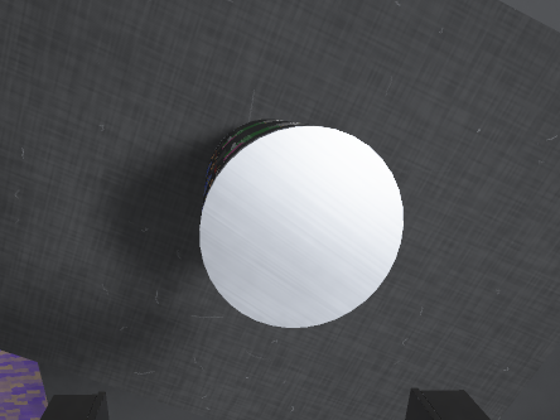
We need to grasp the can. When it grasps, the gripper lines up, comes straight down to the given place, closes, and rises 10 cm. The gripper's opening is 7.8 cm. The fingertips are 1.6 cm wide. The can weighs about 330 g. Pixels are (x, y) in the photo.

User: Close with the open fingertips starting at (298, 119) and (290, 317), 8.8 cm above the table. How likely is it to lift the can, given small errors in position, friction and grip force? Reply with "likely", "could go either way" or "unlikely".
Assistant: could go either way
